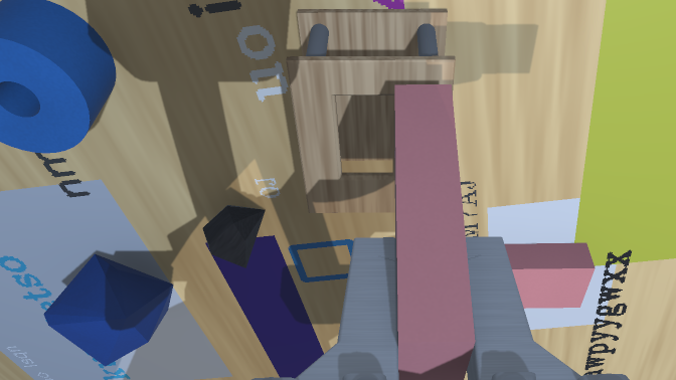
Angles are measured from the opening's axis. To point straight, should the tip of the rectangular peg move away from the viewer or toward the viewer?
away
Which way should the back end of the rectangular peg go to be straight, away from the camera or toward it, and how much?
Toward the camera, 10 degrees.
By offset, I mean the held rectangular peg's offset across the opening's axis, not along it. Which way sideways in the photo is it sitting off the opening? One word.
right
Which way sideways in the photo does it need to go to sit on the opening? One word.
left
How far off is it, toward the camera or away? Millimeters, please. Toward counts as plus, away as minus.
+9.2 mm
